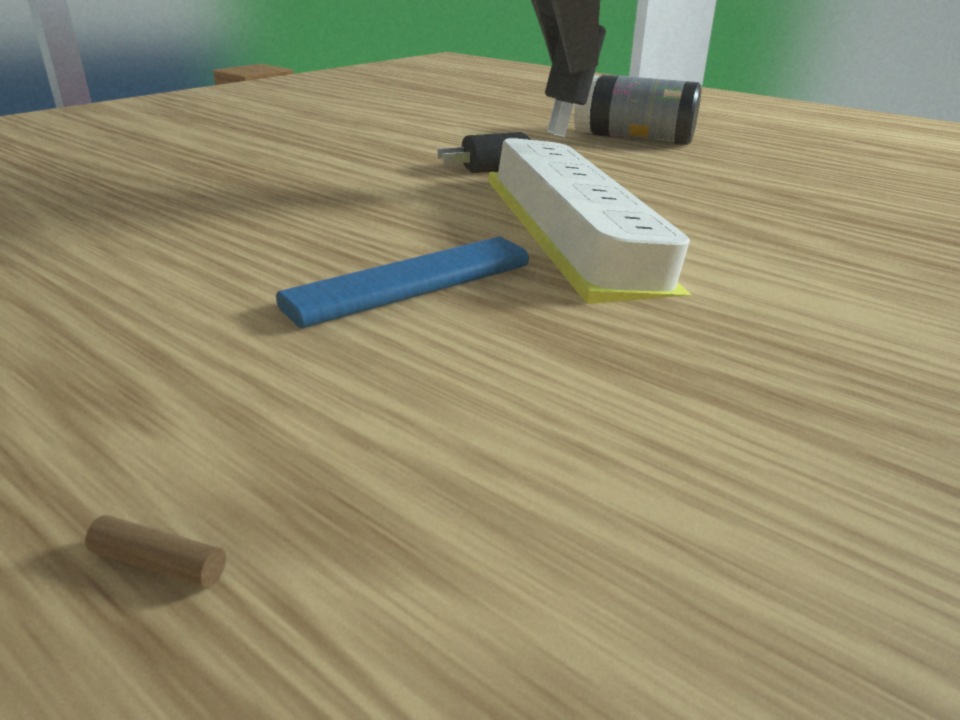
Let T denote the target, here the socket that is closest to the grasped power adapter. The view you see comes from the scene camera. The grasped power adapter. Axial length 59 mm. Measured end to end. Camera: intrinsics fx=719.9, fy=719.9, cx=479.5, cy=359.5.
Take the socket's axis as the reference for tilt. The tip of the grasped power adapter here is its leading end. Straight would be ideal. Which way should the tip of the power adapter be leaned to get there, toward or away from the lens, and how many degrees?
Away from the lens, 8°

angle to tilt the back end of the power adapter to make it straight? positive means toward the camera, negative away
+8°

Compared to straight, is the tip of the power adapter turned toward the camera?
Yes

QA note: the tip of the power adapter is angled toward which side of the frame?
Left

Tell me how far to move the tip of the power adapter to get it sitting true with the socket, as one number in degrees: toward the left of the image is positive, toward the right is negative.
-4°
